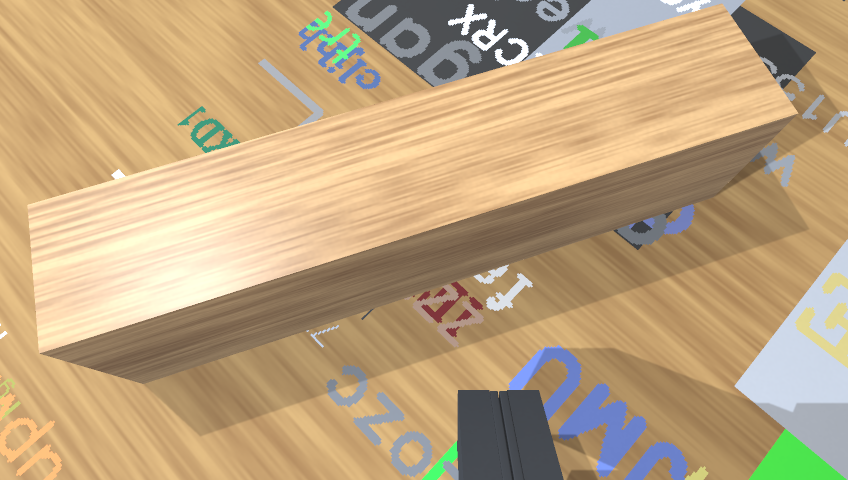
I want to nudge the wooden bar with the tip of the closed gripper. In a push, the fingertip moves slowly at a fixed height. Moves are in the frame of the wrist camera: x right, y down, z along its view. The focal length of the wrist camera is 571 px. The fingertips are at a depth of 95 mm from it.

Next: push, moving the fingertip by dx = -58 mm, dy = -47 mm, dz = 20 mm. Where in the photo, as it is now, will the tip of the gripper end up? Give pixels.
(198, 152)

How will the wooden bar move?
It slides, and turns clockwise by about 30° (seen from above).
